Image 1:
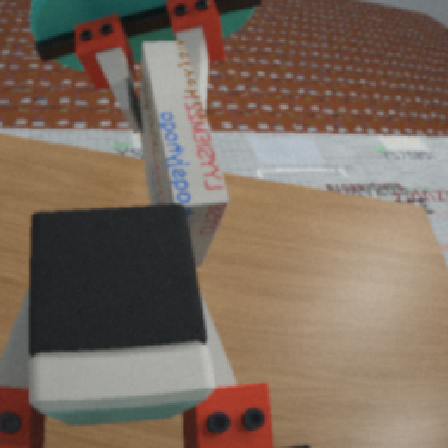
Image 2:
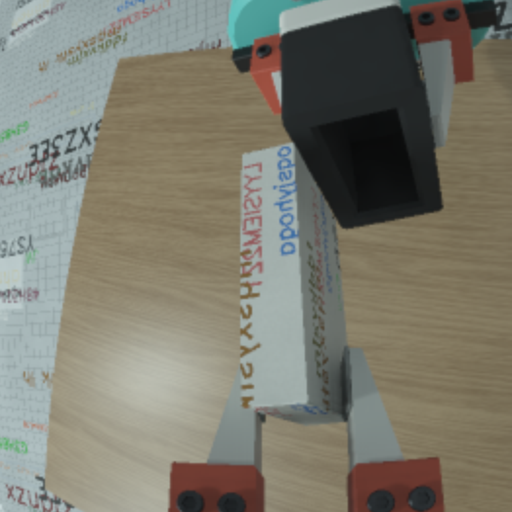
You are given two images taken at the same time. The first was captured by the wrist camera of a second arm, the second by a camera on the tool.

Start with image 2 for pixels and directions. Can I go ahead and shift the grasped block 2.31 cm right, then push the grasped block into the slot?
Yes. It's already straight, so go ahead.
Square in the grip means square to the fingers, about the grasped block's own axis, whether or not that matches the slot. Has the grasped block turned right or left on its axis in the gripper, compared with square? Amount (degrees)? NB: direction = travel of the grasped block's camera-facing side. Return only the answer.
17 degrees left
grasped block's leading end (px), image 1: (190, 242)
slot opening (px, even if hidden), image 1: (109, 265)
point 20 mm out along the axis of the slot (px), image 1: (105, 204)
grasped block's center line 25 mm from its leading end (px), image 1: (176, 168)
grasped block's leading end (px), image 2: (293, 190)
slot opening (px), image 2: (375, 172)
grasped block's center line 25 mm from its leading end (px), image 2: (298, 273)
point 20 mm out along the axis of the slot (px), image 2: (384, 236)
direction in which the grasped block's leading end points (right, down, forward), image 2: [-0.06, -0.83, 0.56]
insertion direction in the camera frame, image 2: [-0.05, -0.84, 0.54]
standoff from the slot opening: 0.31 cm
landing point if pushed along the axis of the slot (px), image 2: (293, 180)
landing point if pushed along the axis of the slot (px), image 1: (192, 252)
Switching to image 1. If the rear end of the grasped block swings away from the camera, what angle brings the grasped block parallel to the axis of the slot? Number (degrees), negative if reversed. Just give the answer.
1
